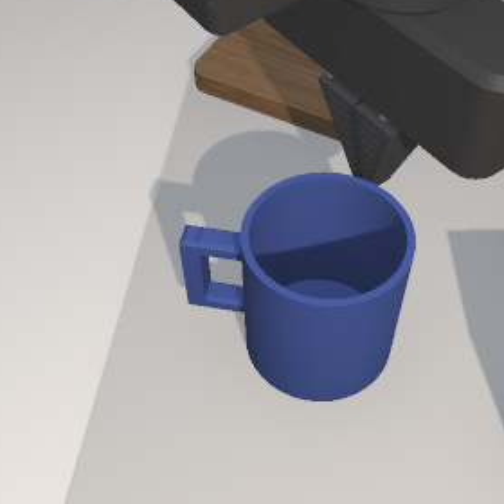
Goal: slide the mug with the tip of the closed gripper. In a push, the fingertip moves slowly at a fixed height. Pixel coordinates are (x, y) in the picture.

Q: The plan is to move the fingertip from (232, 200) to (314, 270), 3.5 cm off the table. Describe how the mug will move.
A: It slides, and turns clockwise by about 15° (seen from above).
